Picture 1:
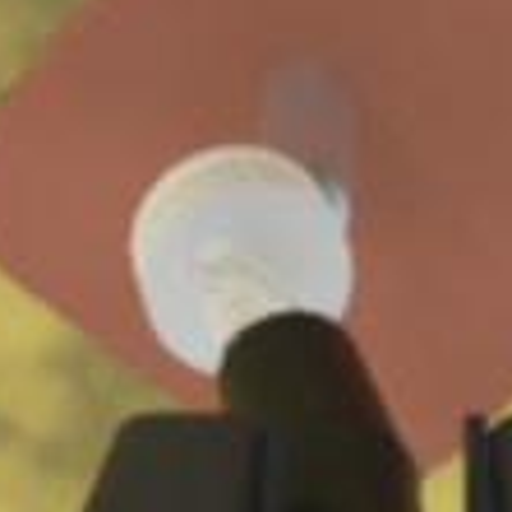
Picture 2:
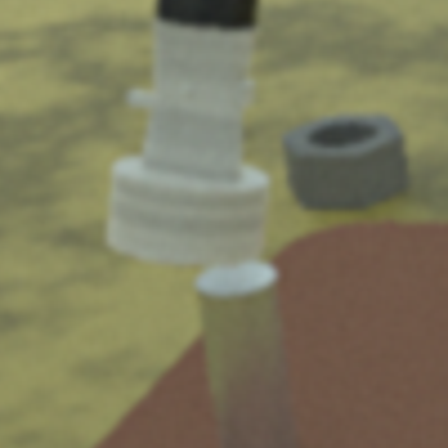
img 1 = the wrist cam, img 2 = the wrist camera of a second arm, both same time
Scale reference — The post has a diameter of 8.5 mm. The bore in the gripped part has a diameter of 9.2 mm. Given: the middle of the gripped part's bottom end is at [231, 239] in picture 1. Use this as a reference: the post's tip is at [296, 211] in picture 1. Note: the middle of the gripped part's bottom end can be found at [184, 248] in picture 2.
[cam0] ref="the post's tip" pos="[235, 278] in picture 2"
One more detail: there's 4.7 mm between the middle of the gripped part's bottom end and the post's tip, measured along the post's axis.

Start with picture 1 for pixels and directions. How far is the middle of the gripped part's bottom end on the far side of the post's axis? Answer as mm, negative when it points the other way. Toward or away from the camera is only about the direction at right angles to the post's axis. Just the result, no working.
0.8

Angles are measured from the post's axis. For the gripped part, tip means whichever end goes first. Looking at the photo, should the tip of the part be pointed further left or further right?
It should be pointed further right.

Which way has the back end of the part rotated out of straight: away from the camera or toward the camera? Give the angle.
Toward the camera, 7°

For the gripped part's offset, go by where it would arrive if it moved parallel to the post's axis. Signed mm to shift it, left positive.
-4.9 mm

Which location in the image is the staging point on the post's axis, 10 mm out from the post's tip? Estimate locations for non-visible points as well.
[289, 272]

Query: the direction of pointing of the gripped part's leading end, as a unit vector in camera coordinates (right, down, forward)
[-0.23, -0.34, 0.91]

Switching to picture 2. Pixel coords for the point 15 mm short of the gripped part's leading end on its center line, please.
[197, 107]

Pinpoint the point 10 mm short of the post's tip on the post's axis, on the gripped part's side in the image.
[223, 190]

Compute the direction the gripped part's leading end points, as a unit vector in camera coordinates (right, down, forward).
[-0.11, 0.97, 0.20]

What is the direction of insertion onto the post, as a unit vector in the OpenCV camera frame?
[0.10, 0.93, 0.36]

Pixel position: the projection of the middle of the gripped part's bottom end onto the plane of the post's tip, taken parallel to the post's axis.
[190, 289]

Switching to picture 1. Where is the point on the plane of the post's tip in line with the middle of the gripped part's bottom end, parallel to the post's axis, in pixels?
[236, 211]

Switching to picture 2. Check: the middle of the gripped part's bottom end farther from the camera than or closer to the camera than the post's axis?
Closer

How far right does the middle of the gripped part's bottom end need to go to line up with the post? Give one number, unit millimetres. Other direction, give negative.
4.8

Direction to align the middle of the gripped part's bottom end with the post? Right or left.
Right
